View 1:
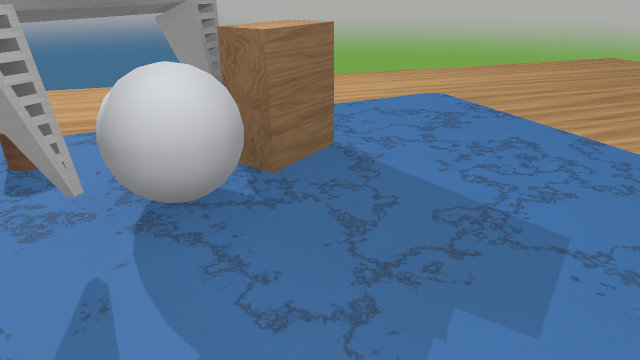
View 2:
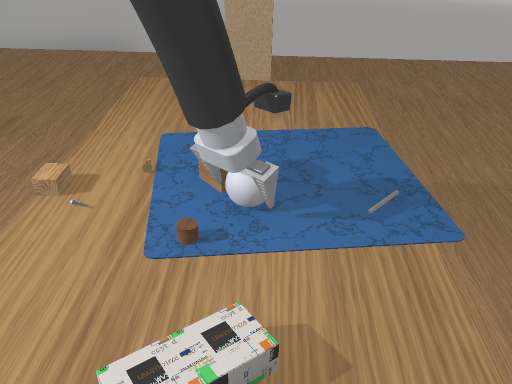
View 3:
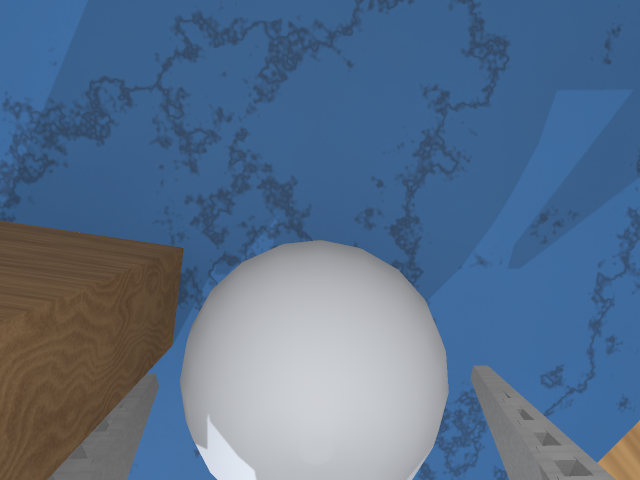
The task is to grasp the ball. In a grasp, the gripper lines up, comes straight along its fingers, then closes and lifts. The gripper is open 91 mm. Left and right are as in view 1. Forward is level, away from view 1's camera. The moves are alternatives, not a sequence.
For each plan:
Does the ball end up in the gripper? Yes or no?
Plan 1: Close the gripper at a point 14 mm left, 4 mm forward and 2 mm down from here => No
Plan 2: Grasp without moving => Yes
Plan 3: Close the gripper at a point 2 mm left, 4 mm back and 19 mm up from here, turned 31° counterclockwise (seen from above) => Yes
